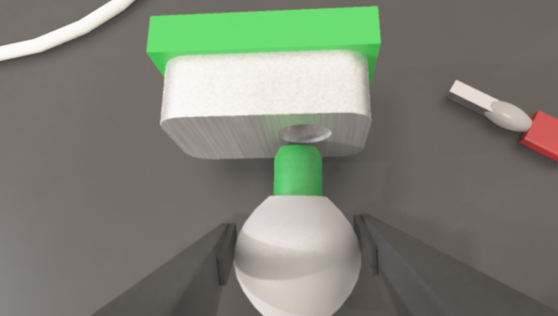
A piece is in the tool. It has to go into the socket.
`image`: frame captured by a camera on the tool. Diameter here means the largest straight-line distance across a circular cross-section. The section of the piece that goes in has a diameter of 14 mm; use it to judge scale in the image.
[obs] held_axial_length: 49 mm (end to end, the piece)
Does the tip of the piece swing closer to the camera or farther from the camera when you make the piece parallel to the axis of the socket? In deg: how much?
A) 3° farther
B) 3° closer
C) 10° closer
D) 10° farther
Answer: D

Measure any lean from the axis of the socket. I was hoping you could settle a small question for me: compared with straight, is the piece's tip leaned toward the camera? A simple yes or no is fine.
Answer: Yes

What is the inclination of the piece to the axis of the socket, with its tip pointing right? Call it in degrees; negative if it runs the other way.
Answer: 1

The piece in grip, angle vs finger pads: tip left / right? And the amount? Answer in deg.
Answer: right, 5°

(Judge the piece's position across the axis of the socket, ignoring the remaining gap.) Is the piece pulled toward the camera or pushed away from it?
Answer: pushed

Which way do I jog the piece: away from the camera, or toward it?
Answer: toward

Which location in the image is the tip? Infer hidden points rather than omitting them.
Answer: [298, 148]

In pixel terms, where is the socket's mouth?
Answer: [304, 133]

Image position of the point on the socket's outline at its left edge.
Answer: [277, 134]

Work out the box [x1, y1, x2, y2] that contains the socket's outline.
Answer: [277, 124, 331, 142]

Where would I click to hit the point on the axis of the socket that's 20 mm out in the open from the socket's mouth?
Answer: [305, 204]

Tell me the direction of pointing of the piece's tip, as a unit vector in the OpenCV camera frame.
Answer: [0.01, -0.99, 0.14]

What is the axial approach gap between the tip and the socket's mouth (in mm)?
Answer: 1.4 mm

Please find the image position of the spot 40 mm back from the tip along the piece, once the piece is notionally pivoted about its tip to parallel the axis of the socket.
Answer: [299, 289]

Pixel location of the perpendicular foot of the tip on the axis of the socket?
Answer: [304, 138]

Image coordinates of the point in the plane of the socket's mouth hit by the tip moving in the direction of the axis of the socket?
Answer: [298, 143]
